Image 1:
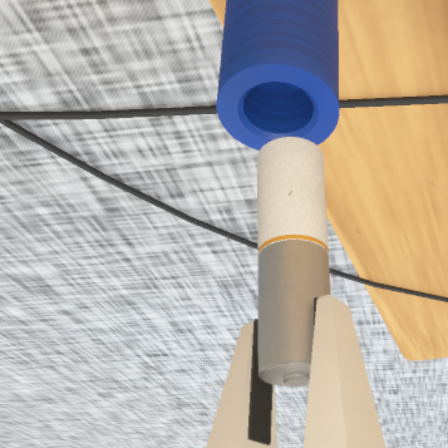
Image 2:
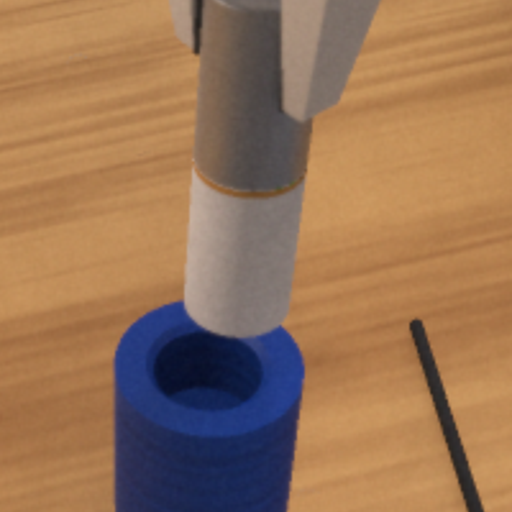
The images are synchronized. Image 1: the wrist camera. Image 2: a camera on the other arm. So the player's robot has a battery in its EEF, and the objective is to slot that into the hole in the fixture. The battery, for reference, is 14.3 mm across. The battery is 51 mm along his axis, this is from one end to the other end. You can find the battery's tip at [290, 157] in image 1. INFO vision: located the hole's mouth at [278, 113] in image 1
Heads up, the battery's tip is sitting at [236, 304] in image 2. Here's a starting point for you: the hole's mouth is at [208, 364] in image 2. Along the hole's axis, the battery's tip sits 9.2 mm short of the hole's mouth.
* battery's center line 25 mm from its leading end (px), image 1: [293, 258]
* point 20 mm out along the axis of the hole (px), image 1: [275, 188]
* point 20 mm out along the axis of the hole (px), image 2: [214, 260]
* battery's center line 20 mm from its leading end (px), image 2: [247, 188]
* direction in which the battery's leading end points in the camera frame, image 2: [0.04, 0.76, 0.65]
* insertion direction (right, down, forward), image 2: [0.06, 0.73, 0.68]
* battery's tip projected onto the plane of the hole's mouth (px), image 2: [232, 350]
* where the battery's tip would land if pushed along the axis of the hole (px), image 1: [291, 124]
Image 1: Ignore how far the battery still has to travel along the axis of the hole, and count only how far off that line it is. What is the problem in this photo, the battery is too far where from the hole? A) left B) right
B
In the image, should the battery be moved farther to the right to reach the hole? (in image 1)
No
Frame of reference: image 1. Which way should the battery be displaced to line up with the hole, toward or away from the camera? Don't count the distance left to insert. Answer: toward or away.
toward
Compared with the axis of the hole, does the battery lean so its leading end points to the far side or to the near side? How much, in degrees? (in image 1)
1 degree to the near side
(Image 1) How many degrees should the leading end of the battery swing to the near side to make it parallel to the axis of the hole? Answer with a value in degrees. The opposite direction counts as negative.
-1
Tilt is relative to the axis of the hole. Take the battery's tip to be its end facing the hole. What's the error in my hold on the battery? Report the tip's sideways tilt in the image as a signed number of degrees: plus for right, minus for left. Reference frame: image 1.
-3°
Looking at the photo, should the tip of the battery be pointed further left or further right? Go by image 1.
It should be pointed further right.
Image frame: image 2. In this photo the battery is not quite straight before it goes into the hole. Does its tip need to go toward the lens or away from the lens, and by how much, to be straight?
Away from the lens, 3°
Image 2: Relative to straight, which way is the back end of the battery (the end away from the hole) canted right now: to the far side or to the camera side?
Far side
